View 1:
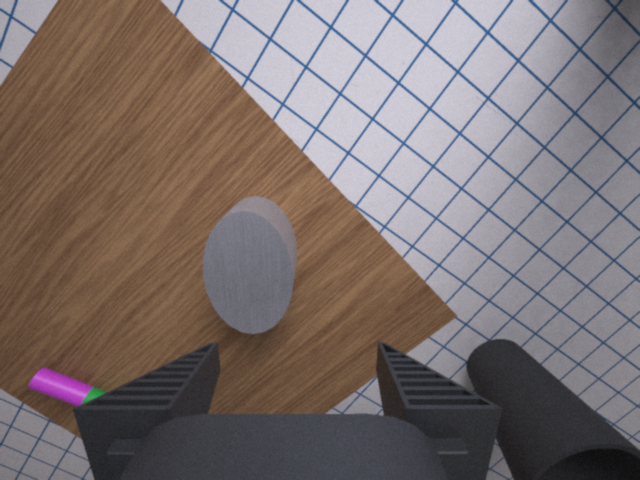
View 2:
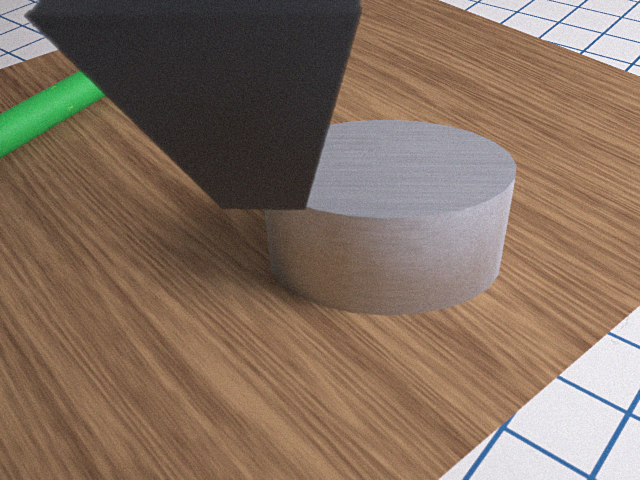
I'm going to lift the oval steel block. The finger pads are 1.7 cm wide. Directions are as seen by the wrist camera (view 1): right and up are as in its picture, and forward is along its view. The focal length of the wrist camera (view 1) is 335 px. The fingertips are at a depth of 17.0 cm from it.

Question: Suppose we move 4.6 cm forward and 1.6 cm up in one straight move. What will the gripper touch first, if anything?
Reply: The oval steel block

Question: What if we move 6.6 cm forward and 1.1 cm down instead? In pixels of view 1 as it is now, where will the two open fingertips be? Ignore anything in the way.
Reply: [247, 339] and [361, 339]

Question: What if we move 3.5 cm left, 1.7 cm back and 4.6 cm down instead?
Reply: [131, 469] and [306, 469]

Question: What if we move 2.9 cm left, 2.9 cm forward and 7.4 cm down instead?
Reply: [184, 464] and [319, 464]

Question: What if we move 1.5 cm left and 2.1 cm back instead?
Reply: [170, 372] and [350, 372]

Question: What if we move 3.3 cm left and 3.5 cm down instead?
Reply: [153, 426] and [311, 426]

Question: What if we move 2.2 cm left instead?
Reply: [174, 356] and [332, 356]
